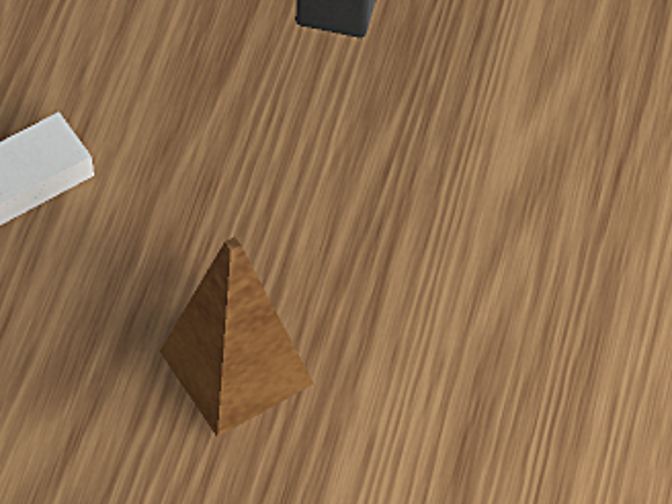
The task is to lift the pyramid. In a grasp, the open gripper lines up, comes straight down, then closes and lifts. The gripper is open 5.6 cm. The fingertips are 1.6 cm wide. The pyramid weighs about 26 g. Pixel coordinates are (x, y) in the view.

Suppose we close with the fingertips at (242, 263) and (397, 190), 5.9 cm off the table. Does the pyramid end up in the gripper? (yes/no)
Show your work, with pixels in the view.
Way in: a finger hits the pyramid at (241, 245).
Answer: no
